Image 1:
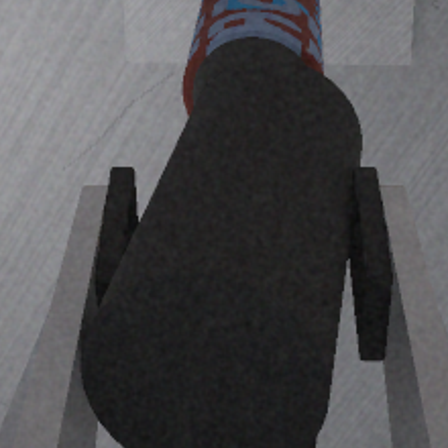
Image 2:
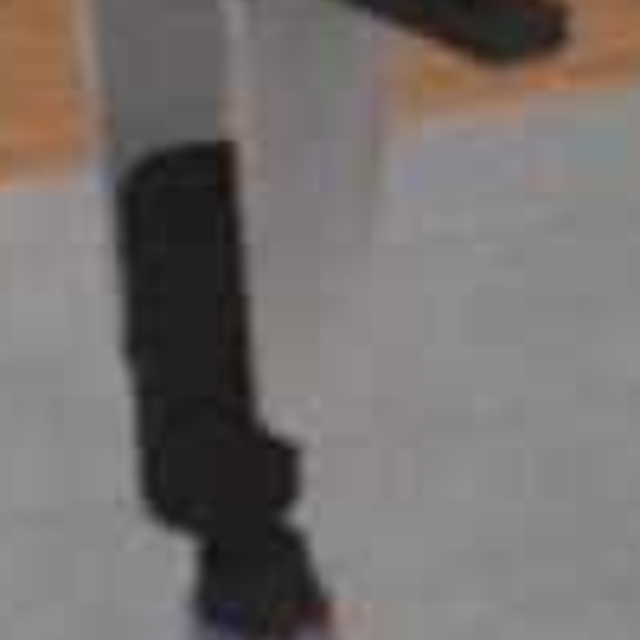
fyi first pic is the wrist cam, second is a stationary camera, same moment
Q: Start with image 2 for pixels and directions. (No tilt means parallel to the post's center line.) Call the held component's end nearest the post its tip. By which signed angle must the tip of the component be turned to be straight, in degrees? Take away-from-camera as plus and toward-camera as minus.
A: -5°
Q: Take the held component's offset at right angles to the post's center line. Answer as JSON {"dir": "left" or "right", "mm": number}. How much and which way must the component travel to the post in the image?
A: {"dir": "right", "mm": 2.7}
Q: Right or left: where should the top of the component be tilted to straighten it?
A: left
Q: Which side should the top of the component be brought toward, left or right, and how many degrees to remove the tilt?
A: Left, 4°
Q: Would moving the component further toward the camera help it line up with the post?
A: Yes
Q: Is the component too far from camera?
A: Yes
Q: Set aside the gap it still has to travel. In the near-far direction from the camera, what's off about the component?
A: It's too far from the camera.
